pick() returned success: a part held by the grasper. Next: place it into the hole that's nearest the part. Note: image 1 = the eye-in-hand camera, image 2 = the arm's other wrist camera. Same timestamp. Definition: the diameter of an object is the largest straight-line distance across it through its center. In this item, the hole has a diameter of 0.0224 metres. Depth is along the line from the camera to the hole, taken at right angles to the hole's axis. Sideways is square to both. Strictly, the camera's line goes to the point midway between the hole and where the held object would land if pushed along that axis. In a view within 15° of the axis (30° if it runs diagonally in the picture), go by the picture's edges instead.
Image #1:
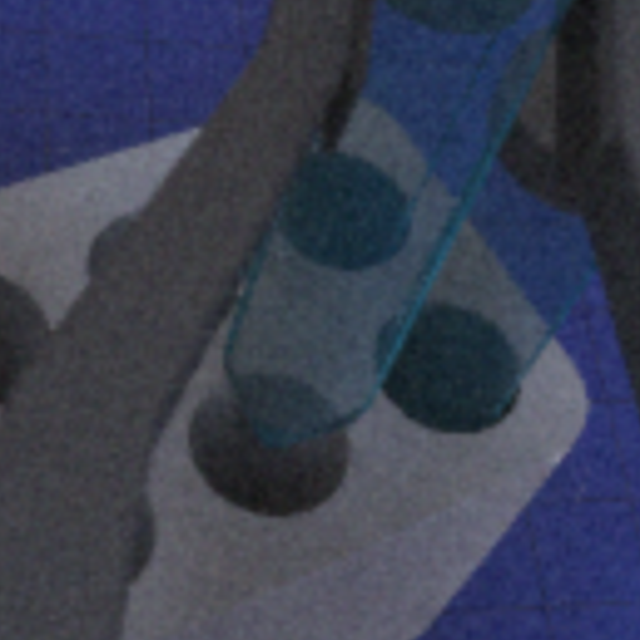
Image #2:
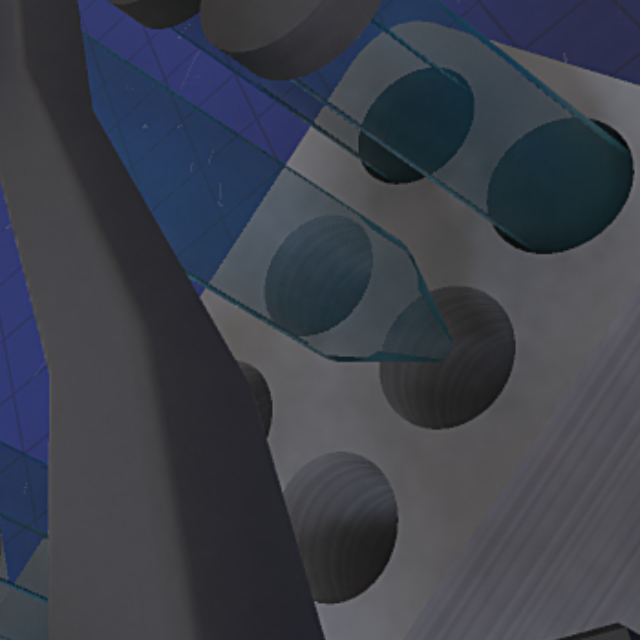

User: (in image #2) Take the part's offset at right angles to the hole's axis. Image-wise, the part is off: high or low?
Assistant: High

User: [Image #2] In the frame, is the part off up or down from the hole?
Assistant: up

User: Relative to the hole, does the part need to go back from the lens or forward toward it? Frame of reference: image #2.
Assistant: Forward toward the lens, 0.9 mm.
